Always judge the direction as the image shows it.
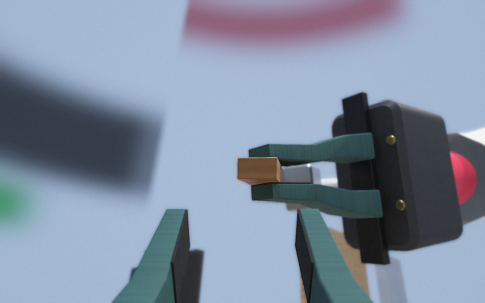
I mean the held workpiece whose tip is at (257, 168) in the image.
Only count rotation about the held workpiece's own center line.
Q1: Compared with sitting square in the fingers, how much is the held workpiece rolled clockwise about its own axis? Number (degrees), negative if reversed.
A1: 4.6
